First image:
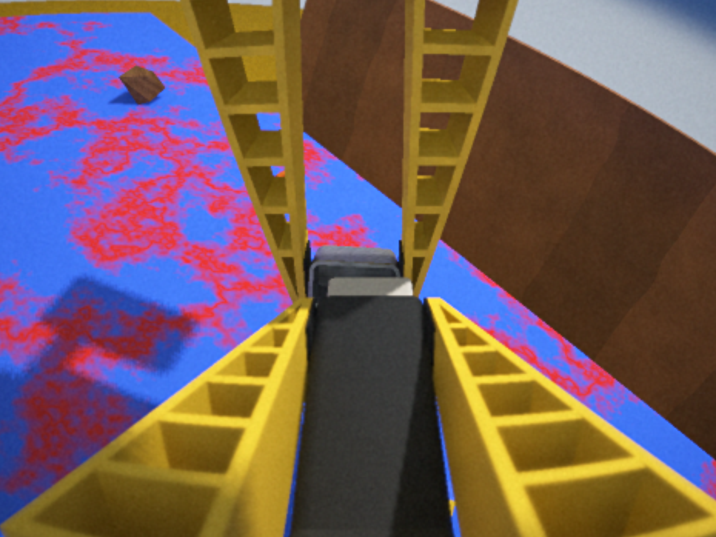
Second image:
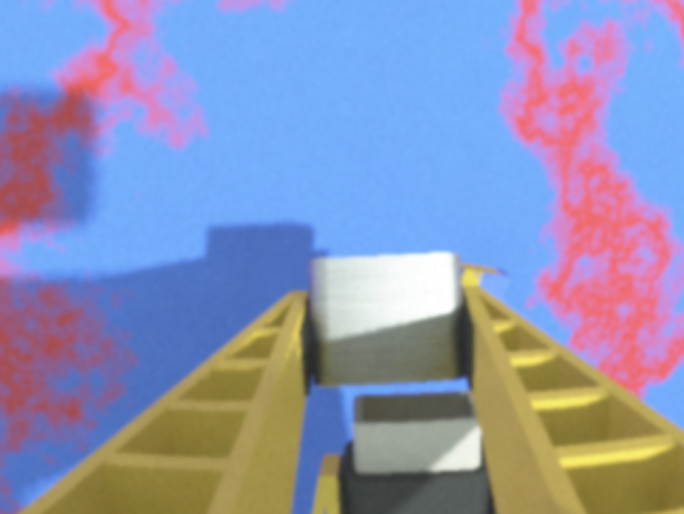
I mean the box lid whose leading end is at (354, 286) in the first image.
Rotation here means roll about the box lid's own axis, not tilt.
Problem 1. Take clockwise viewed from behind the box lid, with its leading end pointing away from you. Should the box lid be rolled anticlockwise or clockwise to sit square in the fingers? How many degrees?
Clockwise, 3°

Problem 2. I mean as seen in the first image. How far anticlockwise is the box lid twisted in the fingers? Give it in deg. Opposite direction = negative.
-3
